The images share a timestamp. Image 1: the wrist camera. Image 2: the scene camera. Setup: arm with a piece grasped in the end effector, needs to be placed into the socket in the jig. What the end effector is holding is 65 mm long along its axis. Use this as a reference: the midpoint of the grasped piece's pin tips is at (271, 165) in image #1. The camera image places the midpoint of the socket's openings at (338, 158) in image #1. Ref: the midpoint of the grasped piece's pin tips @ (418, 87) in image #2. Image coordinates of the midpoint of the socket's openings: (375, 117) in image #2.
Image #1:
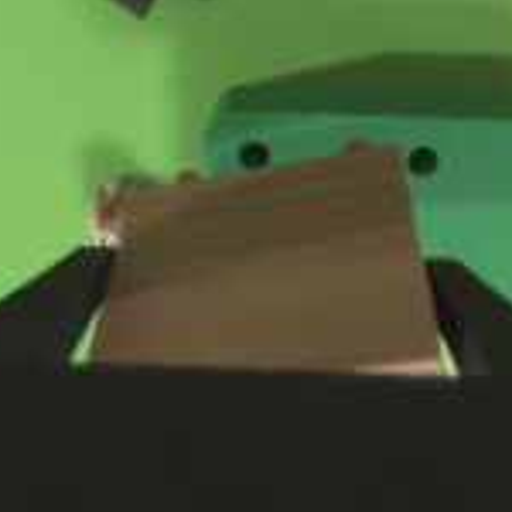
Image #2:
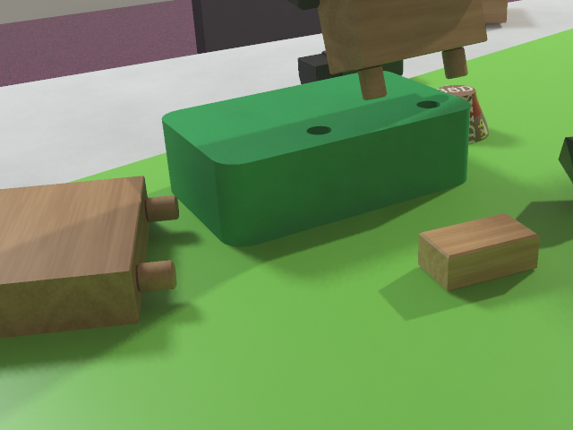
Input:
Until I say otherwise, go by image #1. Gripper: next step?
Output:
Tilt the piece's back end 18° toward the viewer, pivoting on its leading end. Roll it 15° clockwise, as seen from its back end. Shift the piece 16.2 mm to the right and 1.9 mm away from the viewer. Then guide it straight in.

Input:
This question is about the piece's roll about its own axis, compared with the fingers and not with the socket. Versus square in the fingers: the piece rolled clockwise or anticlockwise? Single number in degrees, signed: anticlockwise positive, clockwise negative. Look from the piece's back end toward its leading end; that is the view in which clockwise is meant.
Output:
16
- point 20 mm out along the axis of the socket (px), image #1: (344, 190)
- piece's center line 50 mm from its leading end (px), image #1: (265, 338)
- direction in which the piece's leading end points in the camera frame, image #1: [0.02, -0.55, 0.83]
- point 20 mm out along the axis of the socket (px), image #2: (375, 55)
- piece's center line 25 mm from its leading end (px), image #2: (404, 9)
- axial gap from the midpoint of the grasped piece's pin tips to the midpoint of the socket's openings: 6.8 mm
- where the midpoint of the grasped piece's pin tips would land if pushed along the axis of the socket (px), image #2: (417, 107)
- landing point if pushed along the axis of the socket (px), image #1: (271, 155)
